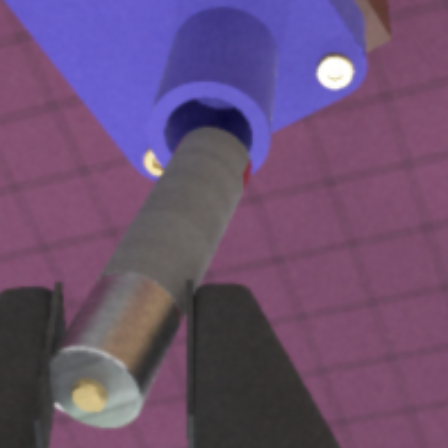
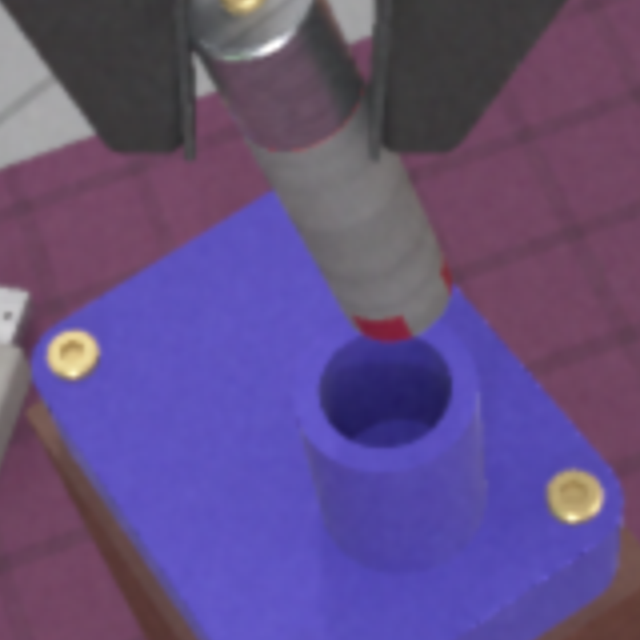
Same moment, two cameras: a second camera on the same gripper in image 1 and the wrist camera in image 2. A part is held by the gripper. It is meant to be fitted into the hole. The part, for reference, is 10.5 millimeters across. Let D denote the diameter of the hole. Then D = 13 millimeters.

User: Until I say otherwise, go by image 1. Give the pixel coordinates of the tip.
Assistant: (214, 160)

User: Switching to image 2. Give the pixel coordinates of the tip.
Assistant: (397, 293)

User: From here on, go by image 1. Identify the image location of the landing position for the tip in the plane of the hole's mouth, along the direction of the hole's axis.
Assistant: (223, 115)

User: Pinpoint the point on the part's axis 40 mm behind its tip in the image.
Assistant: (106, 363)

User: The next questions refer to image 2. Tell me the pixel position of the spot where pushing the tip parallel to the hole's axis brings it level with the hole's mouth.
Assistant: (406, 355)

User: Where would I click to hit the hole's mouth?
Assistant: (385, 388)

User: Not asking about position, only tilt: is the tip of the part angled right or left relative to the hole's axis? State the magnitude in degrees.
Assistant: right, 10°

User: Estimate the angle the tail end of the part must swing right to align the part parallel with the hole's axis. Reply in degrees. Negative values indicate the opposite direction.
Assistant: +10

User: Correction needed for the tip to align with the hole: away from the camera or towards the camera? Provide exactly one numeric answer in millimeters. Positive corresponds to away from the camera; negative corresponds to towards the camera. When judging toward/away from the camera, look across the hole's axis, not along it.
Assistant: -3

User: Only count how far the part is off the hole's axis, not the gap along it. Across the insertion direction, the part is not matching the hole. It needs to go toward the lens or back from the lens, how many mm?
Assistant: Toward the lens, 3 mm.

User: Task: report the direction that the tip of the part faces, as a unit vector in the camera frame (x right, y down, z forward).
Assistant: [0.30, 0.42, 0.85]

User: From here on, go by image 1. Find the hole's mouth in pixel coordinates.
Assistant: (208, 136)

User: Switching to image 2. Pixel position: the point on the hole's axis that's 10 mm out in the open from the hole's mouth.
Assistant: (376, 338)

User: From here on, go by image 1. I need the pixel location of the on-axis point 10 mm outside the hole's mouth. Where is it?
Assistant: (200, 173)

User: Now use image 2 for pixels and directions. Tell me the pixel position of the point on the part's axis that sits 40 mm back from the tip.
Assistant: (263, 29)

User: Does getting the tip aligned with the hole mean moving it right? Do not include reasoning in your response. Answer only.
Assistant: no

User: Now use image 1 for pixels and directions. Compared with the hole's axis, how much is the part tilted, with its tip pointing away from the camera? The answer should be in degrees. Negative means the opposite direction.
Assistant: -2

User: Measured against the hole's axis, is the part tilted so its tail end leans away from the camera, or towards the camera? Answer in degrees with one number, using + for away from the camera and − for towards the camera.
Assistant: +2

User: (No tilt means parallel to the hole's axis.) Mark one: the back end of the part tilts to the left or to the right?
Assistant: left

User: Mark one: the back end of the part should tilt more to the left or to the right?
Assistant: right
